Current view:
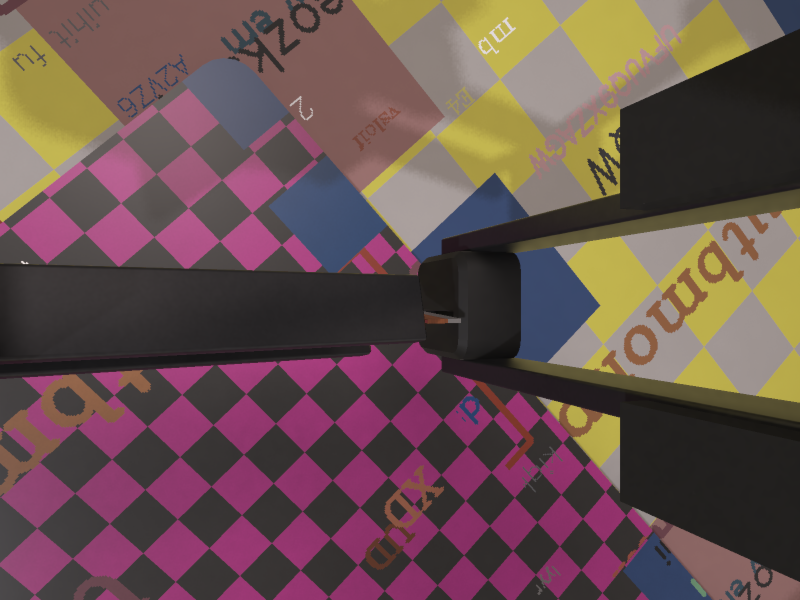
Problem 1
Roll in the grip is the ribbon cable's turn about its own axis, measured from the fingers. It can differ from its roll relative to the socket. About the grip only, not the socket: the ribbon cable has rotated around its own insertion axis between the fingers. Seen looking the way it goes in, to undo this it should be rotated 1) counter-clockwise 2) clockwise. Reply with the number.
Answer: 1
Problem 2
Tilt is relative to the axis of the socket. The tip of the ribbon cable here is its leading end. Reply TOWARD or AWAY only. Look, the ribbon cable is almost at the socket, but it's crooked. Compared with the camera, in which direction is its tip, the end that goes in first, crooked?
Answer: AWAY
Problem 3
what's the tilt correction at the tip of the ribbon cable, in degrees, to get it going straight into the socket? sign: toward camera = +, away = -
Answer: +18°
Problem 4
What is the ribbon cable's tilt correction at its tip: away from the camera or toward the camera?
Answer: The tip needs 18° toward the camera.
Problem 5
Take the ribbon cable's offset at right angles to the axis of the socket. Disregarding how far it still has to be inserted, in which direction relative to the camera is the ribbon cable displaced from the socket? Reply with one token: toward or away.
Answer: toward
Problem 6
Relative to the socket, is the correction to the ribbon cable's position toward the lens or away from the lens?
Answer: Away from the lens
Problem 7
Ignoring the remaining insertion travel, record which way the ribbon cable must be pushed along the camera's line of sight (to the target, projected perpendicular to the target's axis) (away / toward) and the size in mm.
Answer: Away, 8 mm
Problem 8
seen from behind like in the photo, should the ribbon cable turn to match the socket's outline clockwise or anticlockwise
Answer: anticlockwise
